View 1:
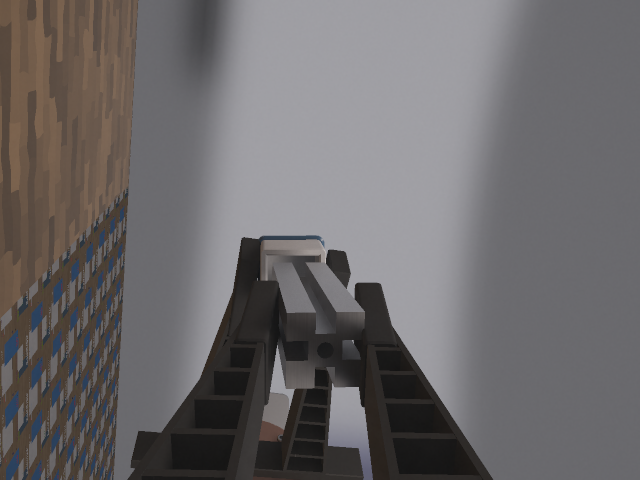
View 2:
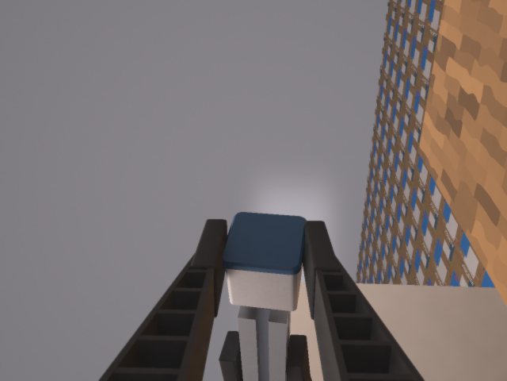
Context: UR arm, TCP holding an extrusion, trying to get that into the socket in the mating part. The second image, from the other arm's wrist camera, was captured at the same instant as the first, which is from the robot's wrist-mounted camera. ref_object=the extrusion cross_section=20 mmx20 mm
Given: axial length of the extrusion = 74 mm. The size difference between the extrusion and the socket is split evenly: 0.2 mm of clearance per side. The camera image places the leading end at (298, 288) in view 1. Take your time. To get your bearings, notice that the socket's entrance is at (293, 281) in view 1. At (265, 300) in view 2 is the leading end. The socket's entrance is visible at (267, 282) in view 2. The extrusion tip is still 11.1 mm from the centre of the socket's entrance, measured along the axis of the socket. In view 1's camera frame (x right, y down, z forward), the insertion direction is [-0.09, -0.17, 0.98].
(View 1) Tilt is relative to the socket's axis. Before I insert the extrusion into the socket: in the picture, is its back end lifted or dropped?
Lifted
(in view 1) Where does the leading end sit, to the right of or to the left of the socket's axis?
Right
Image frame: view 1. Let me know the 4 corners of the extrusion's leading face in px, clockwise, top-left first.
(272, 262), (324, 262), (323, 313), (271, 314)
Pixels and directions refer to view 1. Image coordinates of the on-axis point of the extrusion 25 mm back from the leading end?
(305, 304)
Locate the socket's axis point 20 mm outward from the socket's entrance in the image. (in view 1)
(295, 294)
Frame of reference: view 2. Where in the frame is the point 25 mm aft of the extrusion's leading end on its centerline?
(266, 334)
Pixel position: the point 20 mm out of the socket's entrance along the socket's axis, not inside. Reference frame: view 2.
(269, 314)
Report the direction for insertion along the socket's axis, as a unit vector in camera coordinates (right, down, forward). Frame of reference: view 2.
[-0.06, -0.80, -0.60]
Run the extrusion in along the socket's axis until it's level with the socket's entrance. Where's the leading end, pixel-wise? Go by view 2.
(264, 282)
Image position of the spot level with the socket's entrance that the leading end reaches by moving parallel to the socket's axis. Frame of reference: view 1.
(296, 281)
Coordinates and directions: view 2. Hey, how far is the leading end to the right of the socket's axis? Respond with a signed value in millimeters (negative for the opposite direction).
-1.3
